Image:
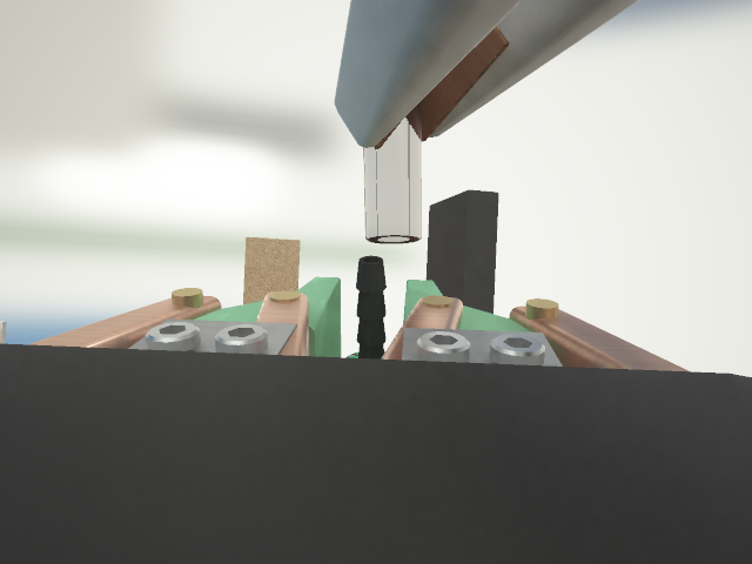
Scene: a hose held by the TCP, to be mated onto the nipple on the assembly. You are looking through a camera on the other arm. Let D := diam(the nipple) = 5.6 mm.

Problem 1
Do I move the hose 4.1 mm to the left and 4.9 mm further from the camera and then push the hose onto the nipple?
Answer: No. That move goes the wrong way. Tilt the hose's tail end 8.8° nearer to the camera, pivoting on its leading end. Move the hose 4.1 mm to the left and 4.9 mm nearer to the camera. Then push it straight on.

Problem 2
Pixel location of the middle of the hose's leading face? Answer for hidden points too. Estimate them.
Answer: (393,239)

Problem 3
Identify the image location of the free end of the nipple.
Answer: (371,259)

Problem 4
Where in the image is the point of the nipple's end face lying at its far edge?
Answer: (371,255)

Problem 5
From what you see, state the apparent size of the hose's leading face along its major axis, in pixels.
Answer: 56 px

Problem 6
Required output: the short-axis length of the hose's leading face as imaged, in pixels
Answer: 9 px

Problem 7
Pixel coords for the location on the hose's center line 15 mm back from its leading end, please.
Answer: (392,156)

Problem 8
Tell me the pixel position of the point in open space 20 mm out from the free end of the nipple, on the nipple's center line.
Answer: (370,145)

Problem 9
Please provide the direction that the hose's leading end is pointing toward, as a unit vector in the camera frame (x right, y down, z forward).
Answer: [0.02, 0.97, 0.24]

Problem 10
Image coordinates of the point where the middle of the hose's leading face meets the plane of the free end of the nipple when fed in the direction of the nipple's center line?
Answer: (393,250)
